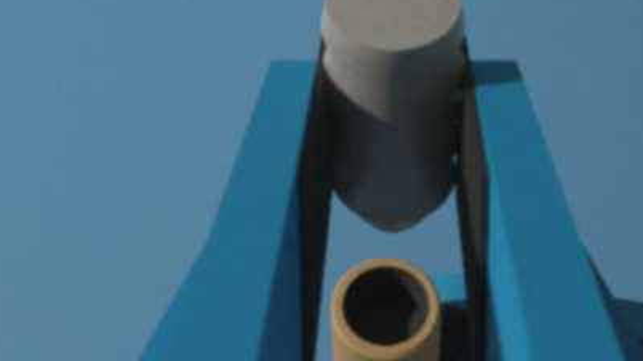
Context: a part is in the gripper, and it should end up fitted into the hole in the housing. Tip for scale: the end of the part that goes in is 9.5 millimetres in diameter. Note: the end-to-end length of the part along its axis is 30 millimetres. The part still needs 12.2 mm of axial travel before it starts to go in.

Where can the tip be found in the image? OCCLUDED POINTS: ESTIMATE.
x=392, y=203
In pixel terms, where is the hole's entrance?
x=385, y=304
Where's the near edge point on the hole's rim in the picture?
x=385, y=346
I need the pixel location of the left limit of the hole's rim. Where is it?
x=341, y=305
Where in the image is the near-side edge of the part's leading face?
x=393, y=233
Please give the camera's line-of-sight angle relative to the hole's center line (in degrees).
29.8°
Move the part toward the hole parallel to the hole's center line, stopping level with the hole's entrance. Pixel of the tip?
x=392, y=266
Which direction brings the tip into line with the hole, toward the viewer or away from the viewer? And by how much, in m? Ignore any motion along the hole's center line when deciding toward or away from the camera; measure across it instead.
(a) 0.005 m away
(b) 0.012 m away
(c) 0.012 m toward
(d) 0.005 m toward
d
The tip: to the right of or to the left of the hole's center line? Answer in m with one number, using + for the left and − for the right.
-0.001
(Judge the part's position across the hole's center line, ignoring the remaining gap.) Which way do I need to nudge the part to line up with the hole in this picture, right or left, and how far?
Left, 1 mm
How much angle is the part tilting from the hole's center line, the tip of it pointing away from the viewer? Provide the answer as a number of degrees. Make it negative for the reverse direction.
-1.6
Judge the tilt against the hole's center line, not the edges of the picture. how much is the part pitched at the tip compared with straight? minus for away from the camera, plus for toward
+1.6°
